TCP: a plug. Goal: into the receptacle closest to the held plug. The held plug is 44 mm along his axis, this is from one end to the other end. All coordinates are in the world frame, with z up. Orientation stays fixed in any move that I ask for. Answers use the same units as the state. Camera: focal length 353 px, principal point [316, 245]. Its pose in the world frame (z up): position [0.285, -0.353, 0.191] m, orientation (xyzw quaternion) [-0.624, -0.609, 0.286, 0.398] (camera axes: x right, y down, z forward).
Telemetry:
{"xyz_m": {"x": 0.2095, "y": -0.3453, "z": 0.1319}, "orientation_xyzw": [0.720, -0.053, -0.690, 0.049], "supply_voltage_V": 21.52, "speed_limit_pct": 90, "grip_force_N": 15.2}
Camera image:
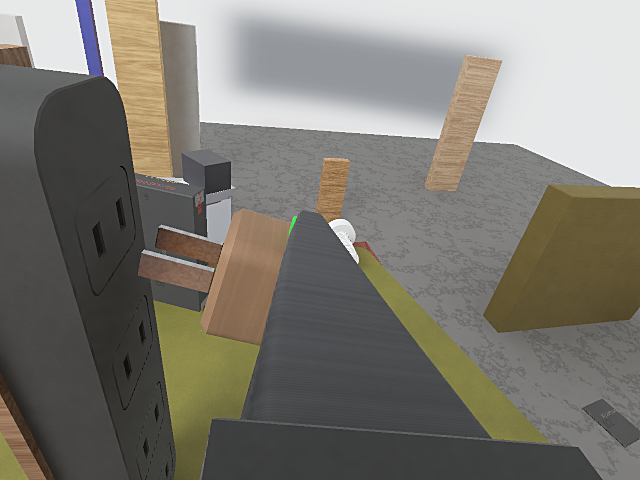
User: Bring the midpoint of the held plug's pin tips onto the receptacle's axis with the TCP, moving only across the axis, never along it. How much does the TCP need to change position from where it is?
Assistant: {"x": -0.0011, "y": 0.0000, "z": 0.0045}
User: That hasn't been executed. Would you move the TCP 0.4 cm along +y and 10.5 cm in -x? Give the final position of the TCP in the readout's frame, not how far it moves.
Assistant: {"x": 0.1045, "y": -0.3413, "z": 0.1319}
